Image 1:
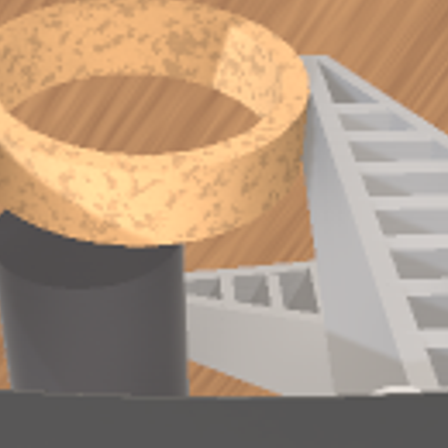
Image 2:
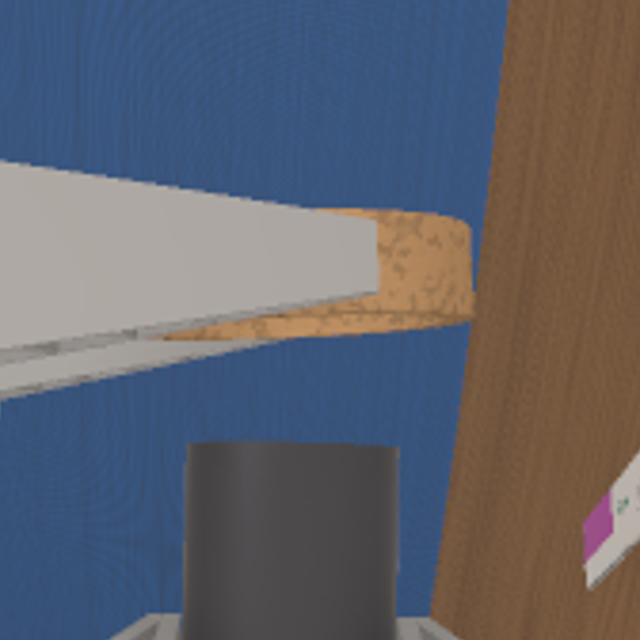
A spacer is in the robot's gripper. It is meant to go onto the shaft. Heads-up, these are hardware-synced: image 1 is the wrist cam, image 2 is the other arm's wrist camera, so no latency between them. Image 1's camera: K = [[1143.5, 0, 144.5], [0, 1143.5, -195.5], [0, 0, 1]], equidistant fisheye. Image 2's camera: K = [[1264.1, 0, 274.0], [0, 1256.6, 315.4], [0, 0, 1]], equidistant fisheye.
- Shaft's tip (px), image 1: (86, 231)
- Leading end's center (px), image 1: (134, 144)
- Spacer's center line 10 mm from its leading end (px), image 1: (136, 74)
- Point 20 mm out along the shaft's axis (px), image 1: (75, 95)
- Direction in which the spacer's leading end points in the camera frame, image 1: [-0.03, 0.96, 0.29]
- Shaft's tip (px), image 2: (292, 447)
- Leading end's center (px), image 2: (292, 328)
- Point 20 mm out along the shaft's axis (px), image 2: (295, 278)
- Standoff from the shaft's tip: 13 mm
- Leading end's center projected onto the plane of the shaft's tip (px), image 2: (289, 444)
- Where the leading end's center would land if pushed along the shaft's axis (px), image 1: (139, 230)
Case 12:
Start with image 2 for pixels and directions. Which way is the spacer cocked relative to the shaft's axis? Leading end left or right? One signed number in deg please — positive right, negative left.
+3.5
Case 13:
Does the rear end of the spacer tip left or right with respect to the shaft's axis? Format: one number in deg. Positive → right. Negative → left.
-3.5
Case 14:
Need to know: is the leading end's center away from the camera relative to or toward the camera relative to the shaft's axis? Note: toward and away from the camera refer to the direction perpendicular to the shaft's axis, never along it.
Toward
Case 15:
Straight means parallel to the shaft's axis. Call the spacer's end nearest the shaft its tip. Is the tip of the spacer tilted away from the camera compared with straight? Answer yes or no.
yes
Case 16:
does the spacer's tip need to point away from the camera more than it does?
no
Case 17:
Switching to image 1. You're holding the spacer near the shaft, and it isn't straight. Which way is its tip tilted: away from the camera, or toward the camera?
away
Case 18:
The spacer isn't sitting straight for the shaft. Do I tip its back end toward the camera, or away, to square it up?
Away
